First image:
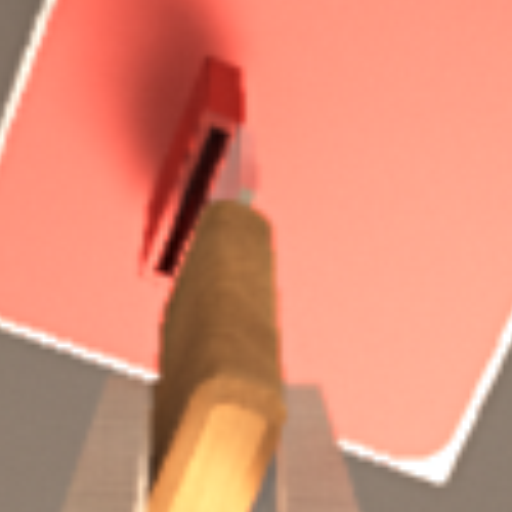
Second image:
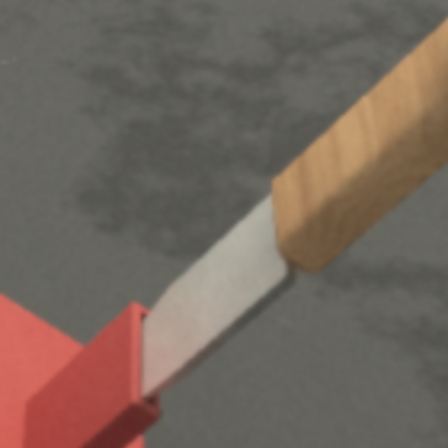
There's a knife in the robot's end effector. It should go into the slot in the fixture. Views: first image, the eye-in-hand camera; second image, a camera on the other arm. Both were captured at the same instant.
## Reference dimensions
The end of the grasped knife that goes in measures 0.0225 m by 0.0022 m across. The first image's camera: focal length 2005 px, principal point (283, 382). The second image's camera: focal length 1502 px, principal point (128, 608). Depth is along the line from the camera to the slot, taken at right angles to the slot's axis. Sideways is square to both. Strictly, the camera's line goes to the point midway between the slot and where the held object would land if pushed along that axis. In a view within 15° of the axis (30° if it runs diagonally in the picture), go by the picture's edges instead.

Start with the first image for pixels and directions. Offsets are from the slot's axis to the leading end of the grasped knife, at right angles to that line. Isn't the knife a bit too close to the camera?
Yes

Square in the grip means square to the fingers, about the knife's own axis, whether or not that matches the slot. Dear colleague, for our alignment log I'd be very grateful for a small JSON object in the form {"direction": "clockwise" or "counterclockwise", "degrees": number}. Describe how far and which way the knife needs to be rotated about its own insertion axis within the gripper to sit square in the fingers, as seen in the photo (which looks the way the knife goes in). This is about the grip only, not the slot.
{"direction": "counterclockwise", "degrees": 20}

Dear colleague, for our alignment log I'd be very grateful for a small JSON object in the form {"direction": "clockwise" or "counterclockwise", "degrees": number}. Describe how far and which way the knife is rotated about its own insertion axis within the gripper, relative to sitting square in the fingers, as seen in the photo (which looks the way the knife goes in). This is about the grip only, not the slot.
{"direction": "clockwise", "degrees": 20}

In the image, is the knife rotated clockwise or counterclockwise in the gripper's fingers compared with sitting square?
clockwise

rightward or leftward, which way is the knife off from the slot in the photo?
rightward

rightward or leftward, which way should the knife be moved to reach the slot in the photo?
leftward

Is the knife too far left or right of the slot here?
right
